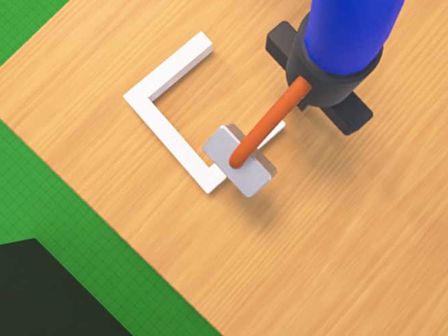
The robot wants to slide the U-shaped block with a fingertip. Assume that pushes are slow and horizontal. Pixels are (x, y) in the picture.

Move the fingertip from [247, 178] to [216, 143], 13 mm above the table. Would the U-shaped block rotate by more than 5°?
No.
